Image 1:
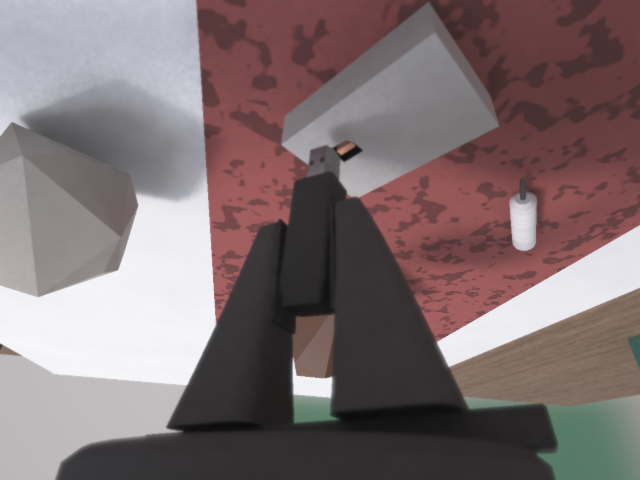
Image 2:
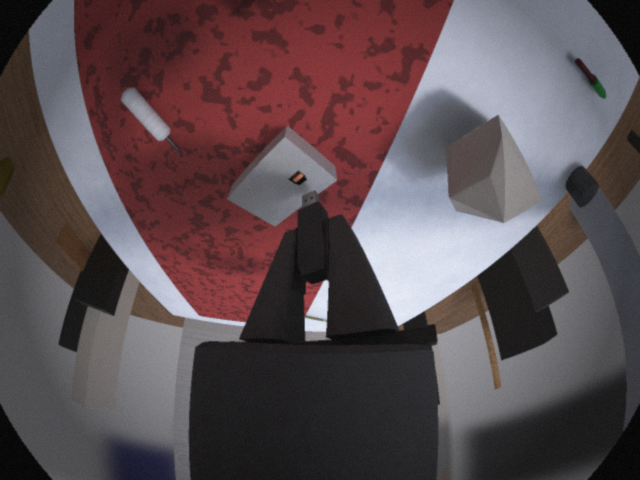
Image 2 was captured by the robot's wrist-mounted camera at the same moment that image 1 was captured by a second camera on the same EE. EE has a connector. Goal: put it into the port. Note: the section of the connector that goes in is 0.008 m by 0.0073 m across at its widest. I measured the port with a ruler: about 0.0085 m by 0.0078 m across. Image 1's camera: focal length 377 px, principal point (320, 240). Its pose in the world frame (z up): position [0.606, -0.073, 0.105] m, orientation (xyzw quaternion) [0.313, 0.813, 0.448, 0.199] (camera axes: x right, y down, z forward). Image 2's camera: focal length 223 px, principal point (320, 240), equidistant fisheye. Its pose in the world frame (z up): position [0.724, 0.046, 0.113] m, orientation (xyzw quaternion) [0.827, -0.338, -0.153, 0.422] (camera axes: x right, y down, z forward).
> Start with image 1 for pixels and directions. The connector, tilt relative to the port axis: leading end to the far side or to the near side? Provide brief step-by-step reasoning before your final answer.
If it were straight, the connector would be seen about 46° from end-on
It's seen about 49° from end-on
Its tail end leans 49 - 46 = 3° to the far side, so its leading end points to the near side
=> near side

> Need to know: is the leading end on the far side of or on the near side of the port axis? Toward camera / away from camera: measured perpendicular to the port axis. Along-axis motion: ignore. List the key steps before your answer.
Image 1: leading end at (323, 154), port at (346, 150)
Image 2: leading end at (311, 196), port at (298, 178)
Let g be the gap along the axis, d the offset away from image 1's camera, and s the offset to the right in image 1
s ≈ -7.1 mm
In image 1 it looks 1.2 mm out along the axis: 0.71 g + 0.7 d + 0.03 s = 1.2
In image 2 it looks 9.5 mm out along the axis: 0.61 g - 0.79 d + 0.1 s = 9.5
Solving: g = 8.4 mm, d = -6.5 mm
=> near side

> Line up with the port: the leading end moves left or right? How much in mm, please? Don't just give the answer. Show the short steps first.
Leading end at (323, 154), port at (346, 150)
Gap along the axis ≈ 8.3 mm
Pushed straight in, it lands at (324, 135)
Its miss has a component of 21.8 px left
Scale that way ≈ 3.07 px/mm
Offset = 21.8 / 3.07 = 7.1 mm
=> right, 7.1 mm

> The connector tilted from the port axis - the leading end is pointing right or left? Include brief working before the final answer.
Leading end at (323, 154)
30 mm back along its center line: (315, 239)
If it were straight, that would be at (319, 237)
The difference has a component of 4.4 px left
At about 3.73 px/mm, that's 4.4 / 3.73 = 1.2 mm
Its tail end leans asin(1.2 / 30) = 2° that way, so its leading end points right
=> right

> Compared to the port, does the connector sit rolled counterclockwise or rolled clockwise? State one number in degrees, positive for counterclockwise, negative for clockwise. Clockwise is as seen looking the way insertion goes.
-16

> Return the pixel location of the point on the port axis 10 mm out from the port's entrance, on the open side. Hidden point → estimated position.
(346, 173)

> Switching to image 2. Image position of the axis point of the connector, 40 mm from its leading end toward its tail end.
(316, 257)

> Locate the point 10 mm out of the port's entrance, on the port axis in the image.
(297, 190)

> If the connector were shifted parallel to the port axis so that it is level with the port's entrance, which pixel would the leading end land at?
(311, 187)

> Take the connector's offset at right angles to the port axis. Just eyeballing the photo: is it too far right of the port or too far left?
It's too far right.

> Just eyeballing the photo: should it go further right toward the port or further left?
It should go further left.
